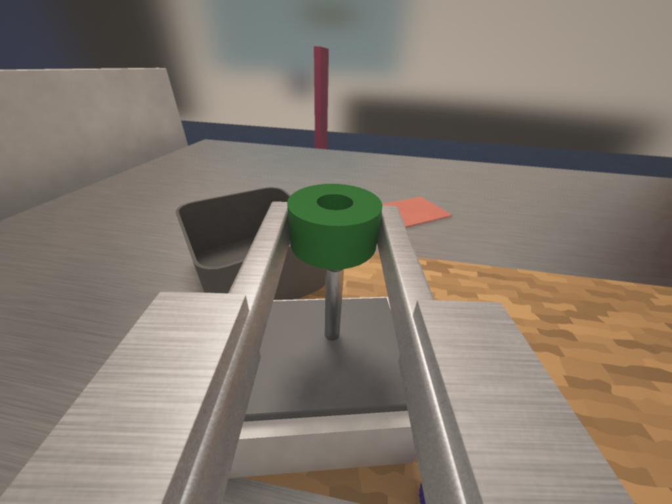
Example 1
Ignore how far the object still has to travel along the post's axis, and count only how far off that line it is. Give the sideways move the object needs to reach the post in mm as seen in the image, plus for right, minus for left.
+1 mm
